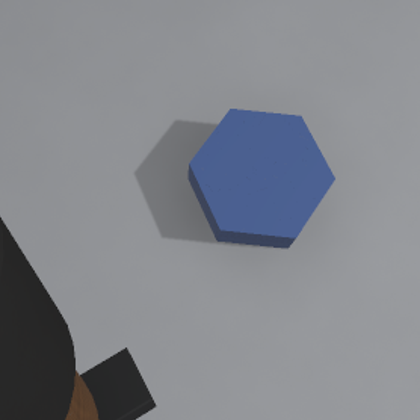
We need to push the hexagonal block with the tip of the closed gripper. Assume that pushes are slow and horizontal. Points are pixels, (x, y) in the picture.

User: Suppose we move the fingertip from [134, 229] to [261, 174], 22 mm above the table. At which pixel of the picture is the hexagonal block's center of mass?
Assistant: [259, 178]

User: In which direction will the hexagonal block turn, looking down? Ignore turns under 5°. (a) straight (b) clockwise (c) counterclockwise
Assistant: a
